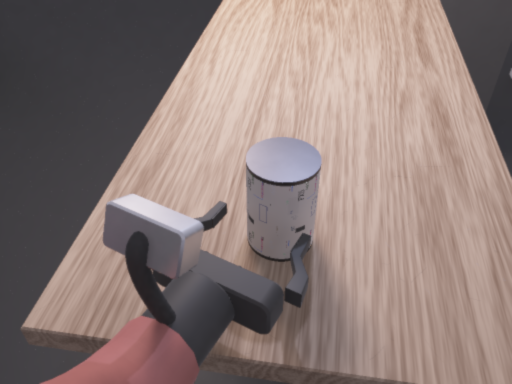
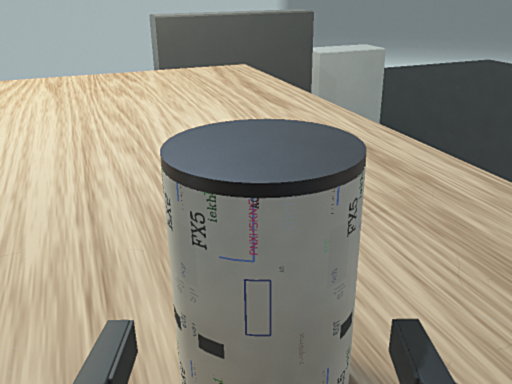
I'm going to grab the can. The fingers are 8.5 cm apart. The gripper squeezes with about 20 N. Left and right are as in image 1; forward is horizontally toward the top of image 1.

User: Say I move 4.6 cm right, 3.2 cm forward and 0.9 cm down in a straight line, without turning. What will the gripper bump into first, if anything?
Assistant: The can
